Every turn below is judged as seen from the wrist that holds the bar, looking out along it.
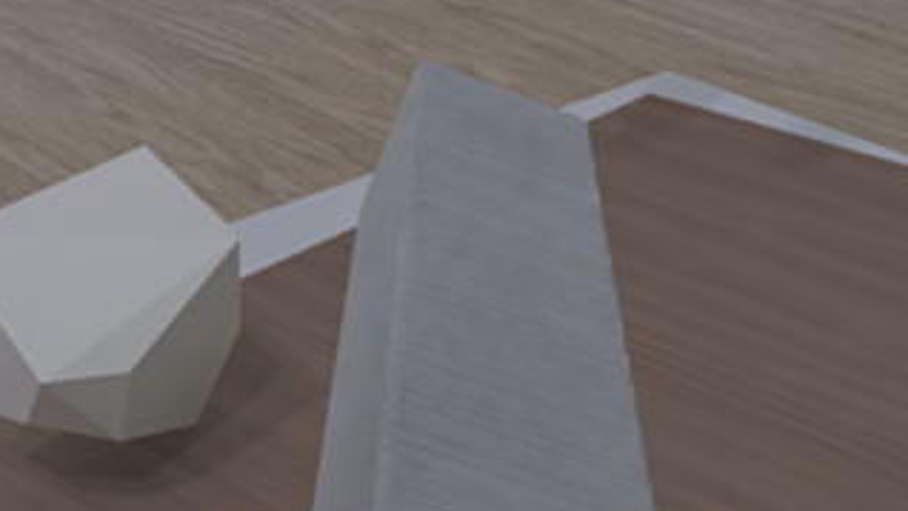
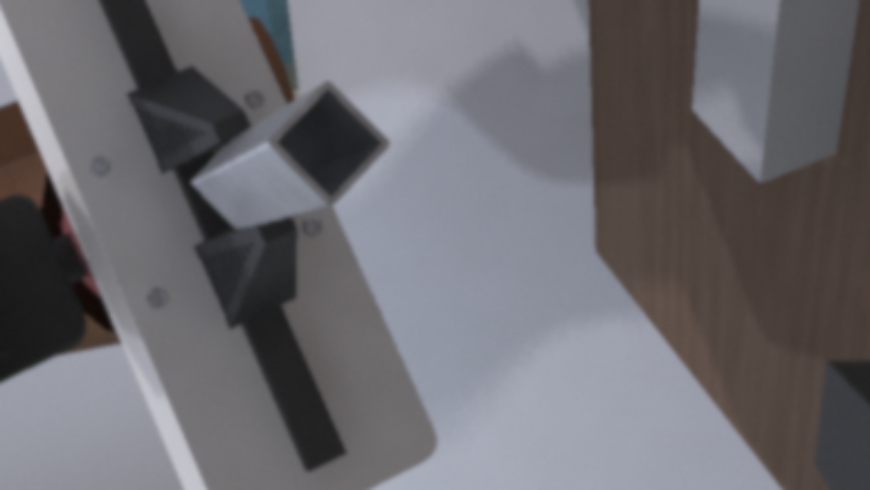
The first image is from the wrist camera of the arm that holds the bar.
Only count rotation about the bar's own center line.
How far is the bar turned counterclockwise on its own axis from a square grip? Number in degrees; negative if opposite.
-21.0
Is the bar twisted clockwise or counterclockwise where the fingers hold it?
Clockwise
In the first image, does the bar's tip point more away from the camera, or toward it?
Away
